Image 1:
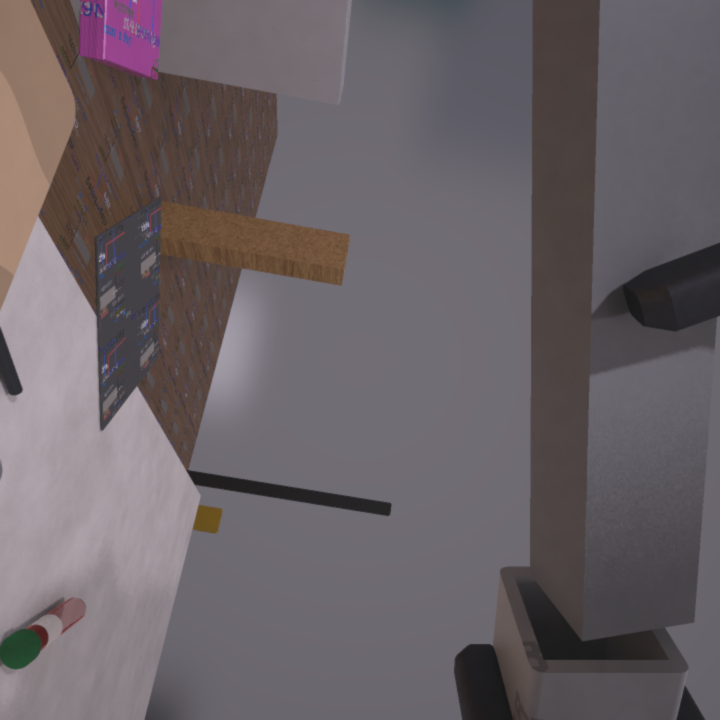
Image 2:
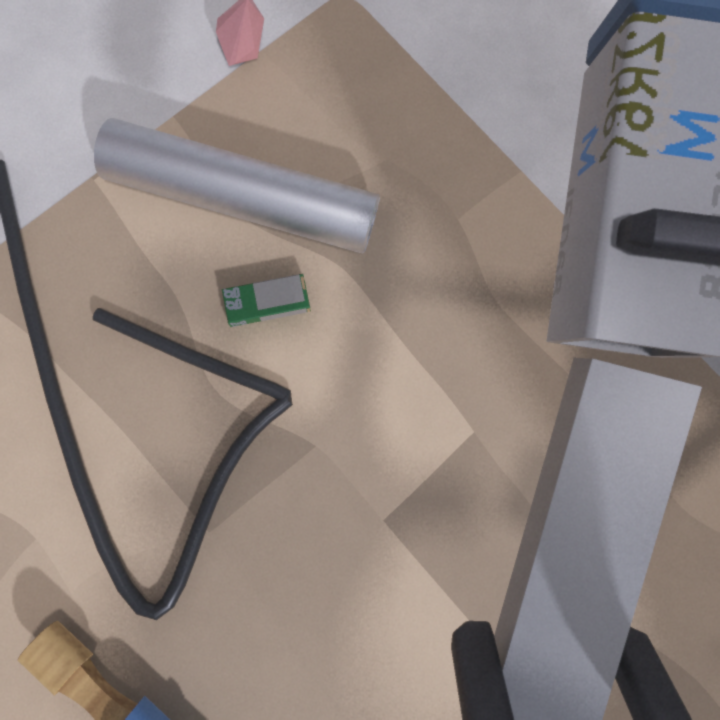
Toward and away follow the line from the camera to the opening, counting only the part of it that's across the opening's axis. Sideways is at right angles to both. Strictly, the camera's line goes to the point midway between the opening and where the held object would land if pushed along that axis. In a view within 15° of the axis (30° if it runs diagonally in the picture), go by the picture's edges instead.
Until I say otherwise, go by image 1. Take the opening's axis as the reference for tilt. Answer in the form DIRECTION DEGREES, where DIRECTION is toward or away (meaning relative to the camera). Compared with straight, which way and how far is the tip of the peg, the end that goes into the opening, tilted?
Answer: toward 5
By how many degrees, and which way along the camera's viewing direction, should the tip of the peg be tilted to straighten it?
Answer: 5° away from the camera
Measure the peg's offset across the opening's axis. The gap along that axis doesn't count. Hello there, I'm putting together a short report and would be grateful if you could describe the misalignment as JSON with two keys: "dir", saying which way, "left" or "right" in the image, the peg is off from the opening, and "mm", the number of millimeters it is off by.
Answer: {"dir": "right", "mm": 2.0}
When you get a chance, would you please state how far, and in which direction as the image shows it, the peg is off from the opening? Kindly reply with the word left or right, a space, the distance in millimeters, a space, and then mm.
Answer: right 2.0 mm
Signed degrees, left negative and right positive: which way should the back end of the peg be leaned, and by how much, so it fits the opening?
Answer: +6°
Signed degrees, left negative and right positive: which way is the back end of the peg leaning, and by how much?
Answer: -6°
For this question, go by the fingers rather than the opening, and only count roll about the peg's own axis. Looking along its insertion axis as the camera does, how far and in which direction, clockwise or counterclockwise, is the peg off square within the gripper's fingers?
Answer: It's 10° counterclockwise off square in the fingers.
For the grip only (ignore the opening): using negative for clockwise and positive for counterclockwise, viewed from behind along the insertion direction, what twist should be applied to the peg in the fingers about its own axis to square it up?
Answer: -10°
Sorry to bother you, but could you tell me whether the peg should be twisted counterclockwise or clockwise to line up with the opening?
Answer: Clockwise
